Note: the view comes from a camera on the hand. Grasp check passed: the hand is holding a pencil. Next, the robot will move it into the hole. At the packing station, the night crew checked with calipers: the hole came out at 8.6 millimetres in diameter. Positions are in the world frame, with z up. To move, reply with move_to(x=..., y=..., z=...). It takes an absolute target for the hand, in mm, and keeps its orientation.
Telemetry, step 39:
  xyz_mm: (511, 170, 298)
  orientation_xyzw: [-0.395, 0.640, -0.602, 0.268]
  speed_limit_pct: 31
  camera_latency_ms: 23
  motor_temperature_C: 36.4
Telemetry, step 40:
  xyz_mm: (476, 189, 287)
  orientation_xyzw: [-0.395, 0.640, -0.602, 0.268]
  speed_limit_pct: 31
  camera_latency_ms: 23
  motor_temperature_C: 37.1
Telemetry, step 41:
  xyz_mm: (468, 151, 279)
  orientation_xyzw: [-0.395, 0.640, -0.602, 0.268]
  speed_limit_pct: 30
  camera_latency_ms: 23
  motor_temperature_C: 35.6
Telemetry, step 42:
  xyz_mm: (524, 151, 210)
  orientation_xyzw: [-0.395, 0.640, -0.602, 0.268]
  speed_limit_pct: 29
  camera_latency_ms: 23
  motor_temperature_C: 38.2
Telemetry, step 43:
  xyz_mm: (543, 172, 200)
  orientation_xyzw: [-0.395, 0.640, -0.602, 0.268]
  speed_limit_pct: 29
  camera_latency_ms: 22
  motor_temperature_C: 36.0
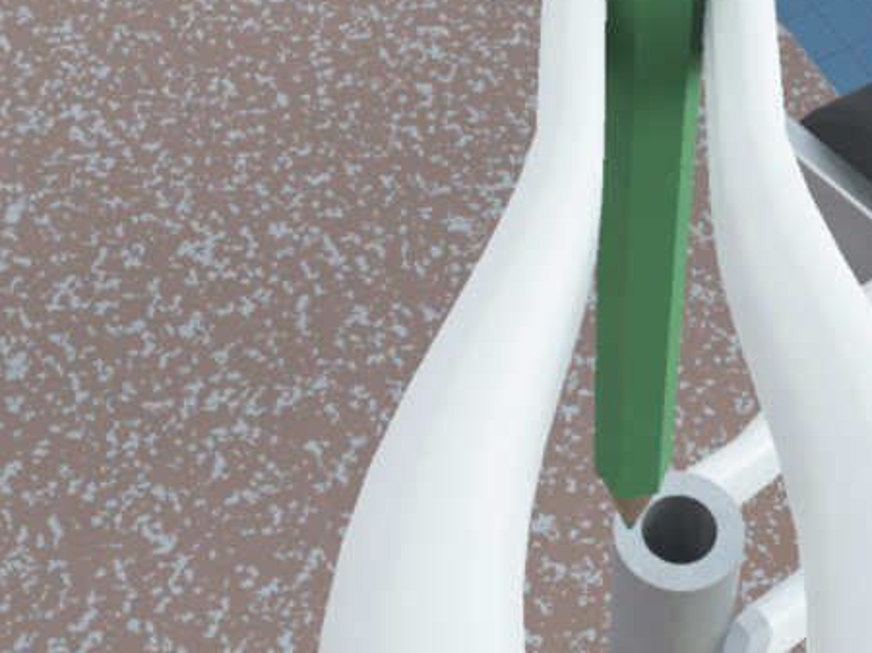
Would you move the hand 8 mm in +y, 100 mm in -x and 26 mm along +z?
move_to(x=443, y=180, z=226)
